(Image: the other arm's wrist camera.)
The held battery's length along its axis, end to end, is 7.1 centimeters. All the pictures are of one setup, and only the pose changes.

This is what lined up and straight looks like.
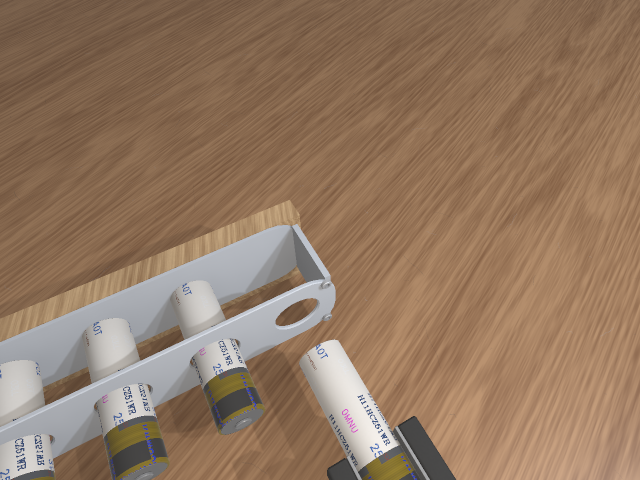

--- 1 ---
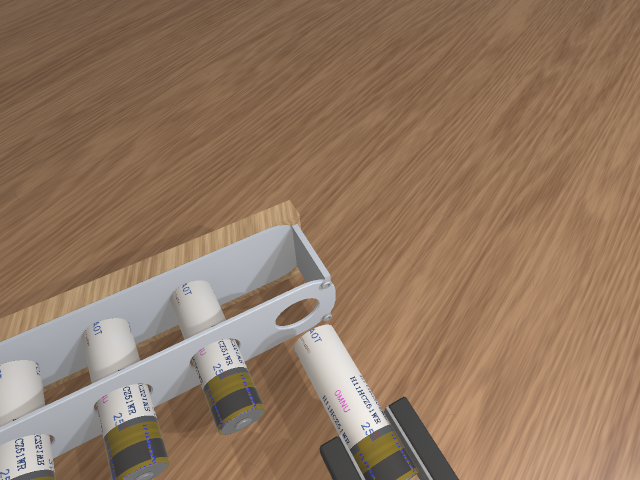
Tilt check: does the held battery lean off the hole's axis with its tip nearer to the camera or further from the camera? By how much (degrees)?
0°
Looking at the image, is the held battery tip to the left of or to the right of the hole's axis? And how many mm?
right, 1 mm
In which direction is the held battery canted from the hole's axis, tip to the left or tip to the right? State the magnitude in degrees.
0°
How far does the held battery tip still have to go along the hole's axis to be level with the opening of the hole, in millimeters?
14 mm

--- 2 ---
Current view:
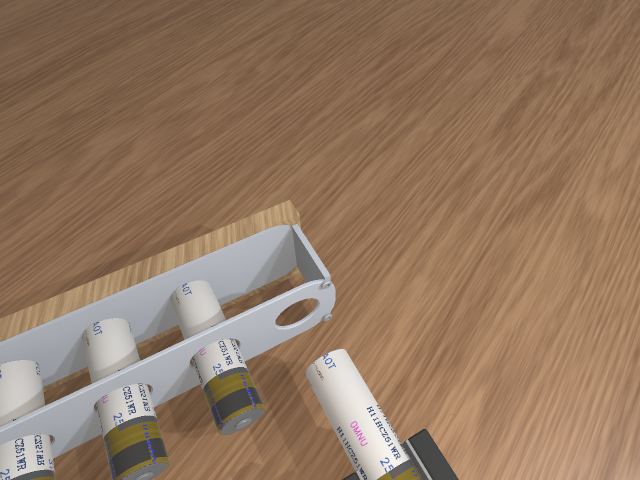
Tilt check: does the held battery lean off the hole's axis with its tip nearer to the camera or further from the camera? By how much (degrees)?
0°
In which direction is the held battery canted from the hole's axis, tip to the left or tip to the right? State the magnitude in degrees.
0°
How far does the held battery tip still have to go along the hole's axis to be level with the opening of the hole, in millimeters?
28 mm

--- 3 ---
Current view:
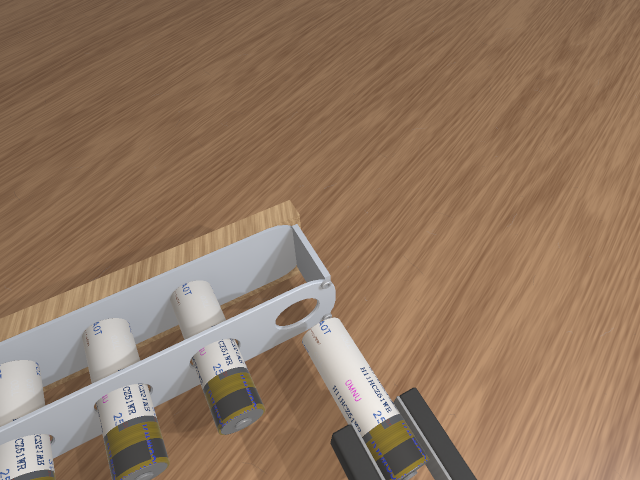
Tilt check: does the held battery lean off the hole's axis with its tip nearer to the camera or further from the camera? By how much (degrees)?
0°
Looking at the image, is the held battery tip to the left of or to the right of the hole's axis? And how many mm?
right, 6 mm
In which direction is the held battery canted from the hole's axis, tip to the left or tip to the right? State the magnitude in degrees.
left, 1°
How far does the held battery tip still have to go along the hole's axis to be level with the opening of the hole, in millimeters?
12 mm

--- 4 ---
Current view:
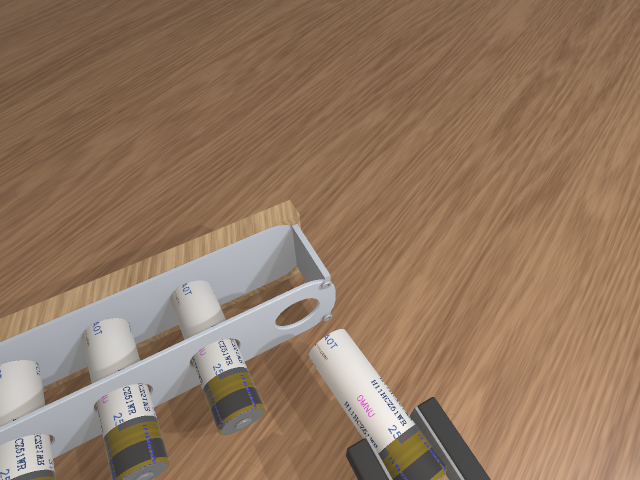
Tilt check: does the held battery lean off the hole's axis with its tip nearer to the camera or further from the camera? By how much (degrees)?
nearer, 2°
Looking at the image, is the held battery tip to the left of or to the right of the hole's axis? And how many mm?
right, 5 mm
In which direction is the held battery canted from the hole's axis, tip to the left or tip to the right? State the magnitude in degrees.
left, 5°
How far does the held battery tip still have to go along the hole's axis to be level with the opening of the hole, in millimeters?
20 mm

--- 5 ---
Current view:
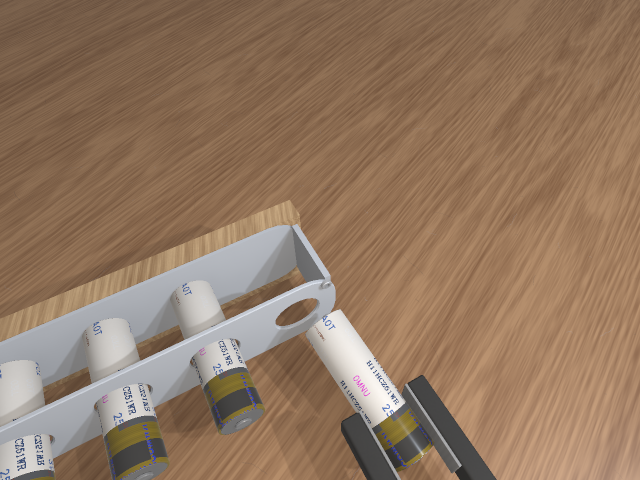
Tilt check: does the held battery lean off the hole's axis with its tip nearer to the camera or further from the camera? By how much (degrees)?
nearer, 12°
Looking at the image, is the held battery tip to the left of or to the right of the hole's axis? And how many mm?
right, 9 mm
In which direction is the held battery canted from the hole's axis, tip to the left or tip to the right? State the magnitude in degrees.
left, 4°
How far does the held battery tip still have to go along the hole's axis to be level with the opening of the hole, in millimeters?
10 mm

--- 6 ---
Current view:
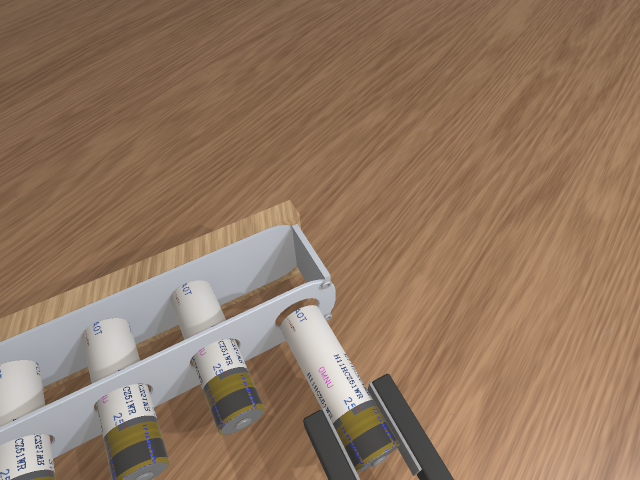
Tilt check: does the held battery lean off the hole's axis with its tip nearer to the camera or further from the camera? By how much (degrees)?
0°
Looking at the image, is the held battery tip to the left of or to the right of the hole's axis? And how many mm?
0 mm
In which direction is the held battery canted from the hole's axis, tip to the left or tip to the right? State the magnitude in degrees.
0°
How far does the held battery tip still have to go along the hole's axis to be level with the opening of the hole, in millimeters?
2 mm

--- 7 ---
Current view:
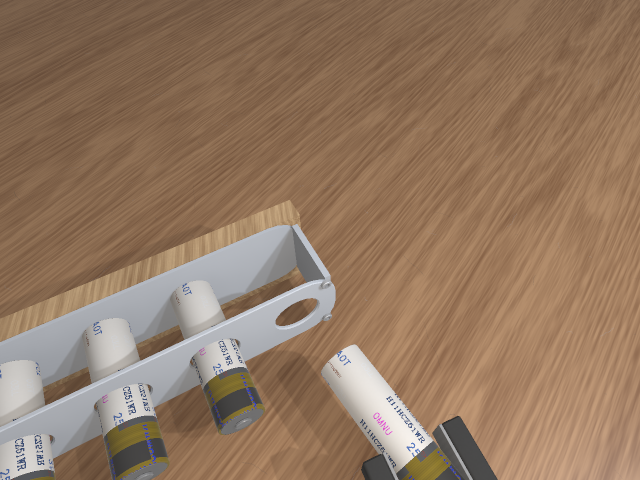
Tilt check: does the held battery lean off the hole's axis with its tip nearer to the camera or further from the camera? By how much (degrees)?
nearer, 2°
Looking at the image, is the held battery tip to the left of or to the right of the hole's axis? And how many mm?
right, 6 mm
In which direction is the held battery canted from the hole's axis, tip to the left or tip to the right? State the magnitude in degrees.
left, 7°
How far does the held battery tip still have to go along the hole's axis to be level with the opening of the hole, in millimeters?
29 mm
